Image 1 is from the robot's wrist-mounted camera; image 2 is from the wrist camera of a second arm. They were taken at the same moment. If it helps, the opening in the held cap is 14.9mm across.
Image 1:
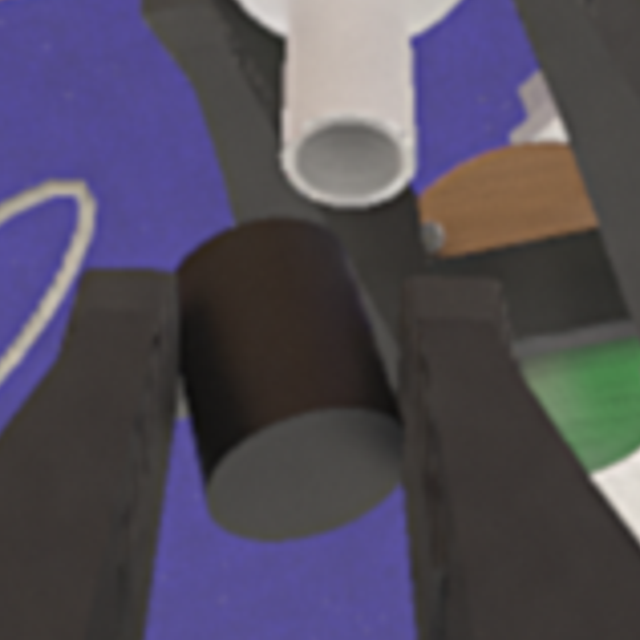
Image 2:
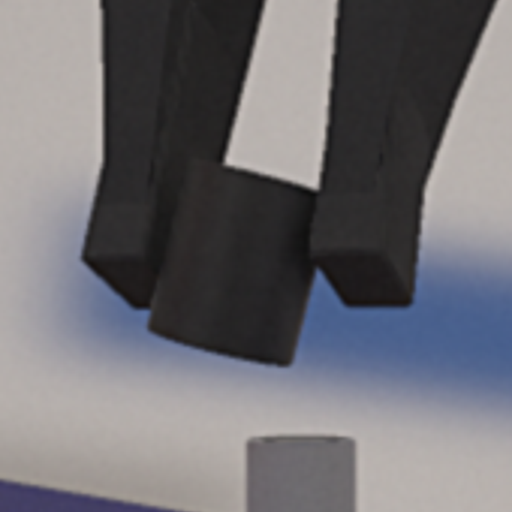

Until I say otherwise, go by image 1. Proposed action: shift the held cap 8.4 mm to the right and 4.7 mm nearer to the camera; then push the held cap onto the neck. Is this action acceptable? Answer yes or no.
No. Swing the held cap's tail end 15 degrees to the left, pivoting on its leading end. Then make that move, and push it straight on.
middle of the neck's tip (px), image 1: (349, 161)
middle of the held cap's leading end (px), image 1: (256, 281)
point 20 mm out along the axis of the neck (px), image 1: (349, 337)
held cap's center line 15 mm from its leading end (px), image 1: (295, 422)
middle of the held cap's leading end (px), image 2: (219, 347)
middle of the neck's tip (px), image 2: (301, 438)
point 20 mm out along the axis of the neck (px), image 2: (301, 268)
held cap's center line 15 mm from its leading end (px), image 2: (251, 222)
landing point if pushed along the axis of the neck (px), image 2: (219, 439)
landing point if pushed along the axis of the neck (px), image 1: (262, 192)
